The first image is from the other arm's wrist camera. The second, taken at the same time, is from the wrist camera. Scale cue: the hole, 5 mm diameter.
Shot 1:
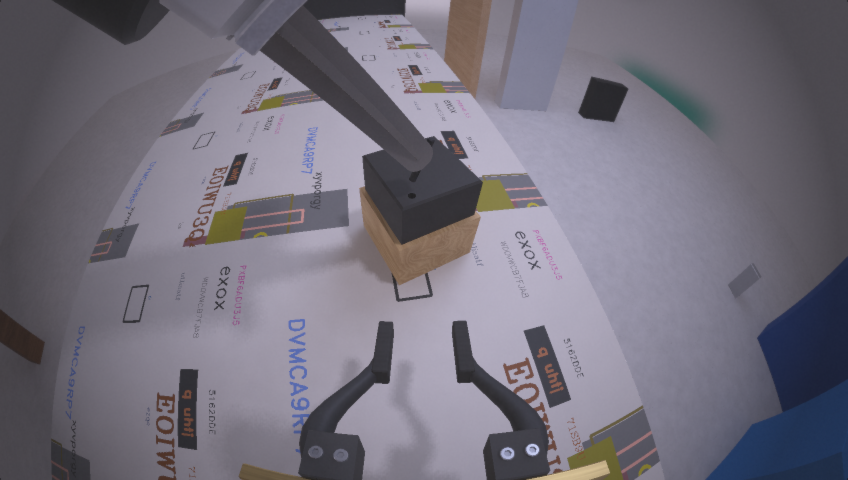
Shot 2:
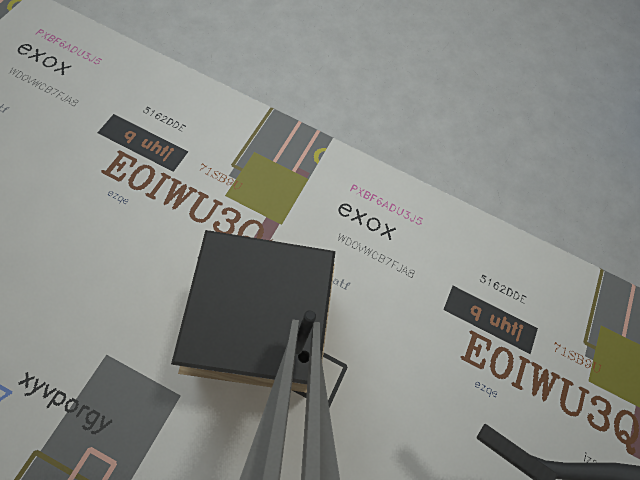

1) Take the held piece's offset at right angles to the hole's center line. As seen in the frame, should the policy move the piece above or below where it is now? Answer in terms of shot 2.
Below

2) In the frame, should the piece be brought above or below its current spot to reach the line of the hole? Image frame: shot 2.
Below

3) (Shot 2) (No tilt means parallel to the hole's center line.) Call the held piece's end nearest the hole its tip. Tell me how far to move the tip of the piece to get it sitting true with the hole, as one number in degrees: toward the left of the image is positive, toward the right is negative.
-6.0°

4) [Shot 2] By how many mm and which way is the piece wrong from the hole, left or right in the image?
3.3 mm left

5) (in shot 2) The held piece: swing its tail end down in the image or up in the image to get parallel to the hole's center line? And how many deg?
down, 18.7°

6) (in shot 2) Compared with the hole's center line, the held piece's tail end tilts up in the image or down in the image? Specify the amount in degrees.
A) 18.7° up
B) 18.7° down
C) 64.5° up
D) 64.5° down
A
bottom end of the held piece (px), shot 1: [412, 180]
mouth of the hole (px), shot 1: [411, 195]
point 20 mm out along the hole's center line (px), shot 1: [413, 169]
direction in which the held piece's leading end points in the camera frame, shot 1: [-0.38, 0.66, 0.65]
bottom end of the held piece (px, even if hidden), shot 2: [297, 349]
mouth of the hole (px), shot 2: [304, 356]
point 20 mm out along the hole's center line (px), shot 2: [307, 353]
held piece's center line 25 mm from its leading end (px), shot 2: [308, 320]
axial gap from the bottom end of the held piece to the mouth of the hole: 8.3 mm
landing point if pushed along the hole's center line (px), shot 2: [296, 351]
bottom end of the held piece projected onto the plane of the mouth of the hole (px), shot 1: [411, 191]

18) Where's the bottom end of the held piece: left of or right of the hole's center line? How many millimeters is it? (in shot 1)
left, 0.4 mm
